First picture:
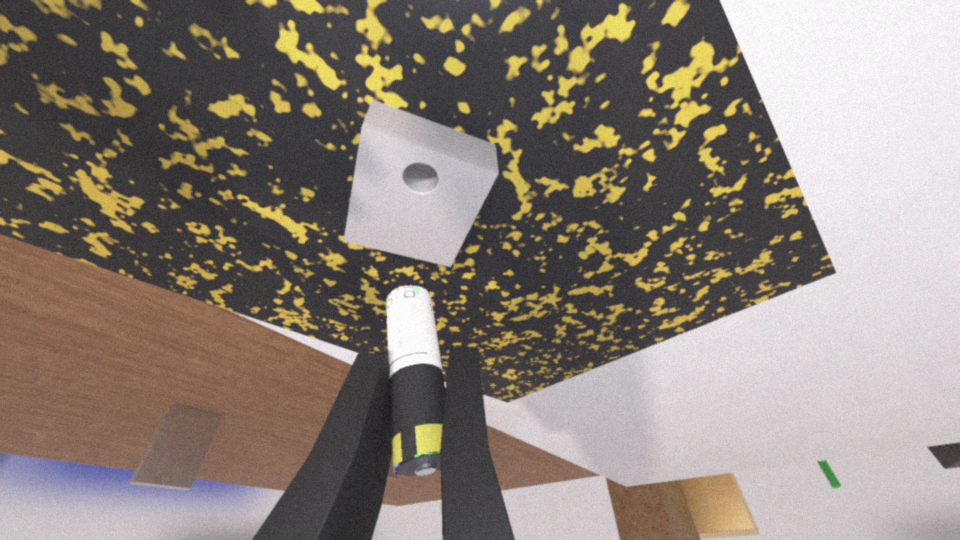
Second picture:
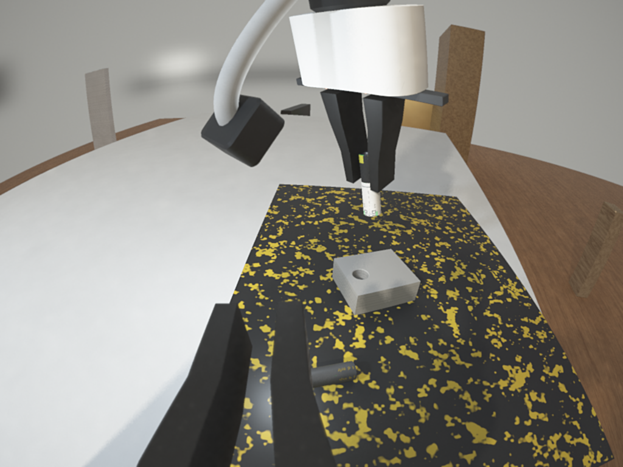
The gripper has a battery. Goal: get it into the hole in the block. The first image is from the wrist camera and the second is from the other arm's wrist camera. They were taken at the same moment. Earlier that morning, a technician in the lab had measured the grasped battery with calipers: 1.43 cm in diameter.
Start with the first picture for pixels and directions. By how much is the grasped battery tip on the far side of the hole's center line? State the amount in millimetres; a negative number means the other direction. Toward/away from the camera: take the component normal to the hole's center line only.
5
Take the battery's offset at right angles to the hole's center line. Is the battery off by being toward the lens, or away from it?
Away from the lens, 5 mm.
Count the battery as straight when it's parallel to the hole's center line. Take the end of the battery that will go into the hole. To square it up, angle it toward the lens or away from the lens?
Toward the lens
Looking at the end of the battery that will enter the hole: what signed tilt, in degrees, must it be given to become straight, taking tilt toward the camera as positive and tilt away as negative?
6°
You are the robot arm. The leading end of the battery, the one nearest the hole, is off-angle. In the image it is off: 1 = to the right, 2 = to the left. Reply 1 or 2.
2
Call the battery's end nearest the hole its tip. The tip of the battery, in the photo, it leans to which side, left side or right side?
left
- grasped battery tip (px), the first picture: (408,299)
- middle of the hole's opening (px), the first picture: (420,179)
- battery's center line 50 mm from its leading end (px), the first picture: (425,465)
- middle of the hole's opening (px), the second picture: (360,274)
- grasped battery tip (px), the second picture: (372,213)
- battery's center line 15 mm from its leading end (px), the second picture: (371,196)
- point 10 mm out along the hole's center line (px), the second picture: (361,265)
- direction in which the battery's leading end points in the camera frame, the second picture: [0.13, 0.90, 0.41]
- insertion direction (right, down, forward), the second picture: [-0.03, 0.86, 0.50]
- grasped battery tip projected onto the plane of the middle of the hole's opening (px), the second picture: (363,271)
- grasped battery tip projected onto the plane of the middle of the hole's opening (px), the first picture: (422,188)
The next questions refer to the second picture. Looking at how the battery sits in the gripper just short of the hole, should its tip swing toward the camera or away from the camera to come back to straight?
Its tip should swing 4° away from the camera.
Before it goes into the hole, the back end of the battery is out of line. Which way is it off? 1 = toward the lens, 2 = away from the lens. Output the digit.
2
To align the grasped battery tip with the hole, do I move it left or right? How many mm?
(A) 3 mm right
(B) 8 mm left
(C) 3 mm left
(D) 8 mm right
C
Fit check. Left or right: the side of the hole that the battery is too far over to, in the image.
Right
